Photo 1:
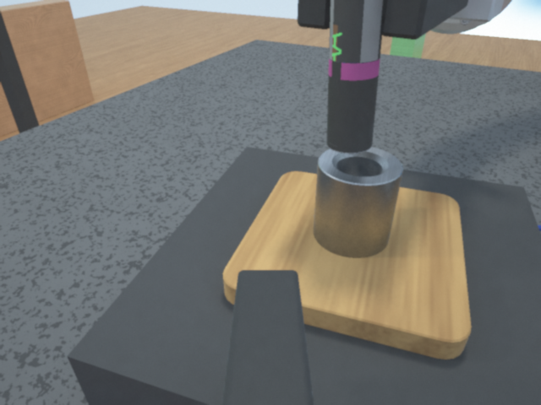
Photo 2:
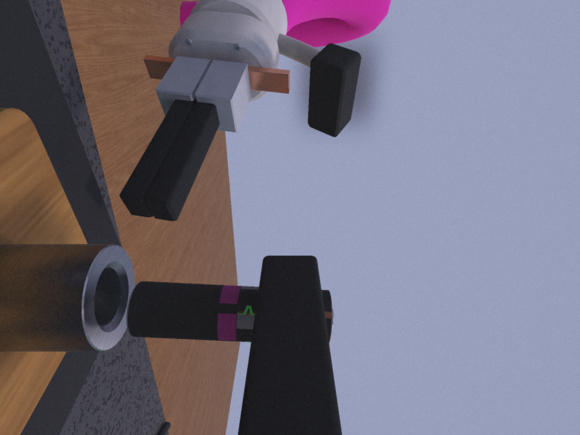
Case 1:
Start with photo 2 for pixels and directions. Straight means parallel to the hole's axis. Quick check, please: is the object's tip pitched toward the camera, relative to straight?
Yes
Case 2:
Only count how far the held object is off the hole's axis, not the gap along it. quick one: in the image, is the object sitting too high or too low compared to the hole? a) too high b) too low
b
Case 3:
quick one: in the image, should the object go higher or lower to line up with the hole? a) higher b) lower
a
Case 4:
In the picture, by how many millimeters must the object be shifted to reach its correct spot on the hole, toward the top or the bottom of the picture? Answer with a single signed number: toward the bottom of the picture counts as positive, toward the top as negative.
-4.0 mm
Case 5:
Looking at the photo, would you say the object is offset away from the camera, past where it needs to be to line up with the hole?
Yes
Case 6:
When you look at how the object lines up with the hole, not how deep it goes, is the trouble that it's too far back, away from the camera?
Yes
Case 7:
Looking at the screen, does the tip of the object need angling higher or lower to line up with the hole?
Lower
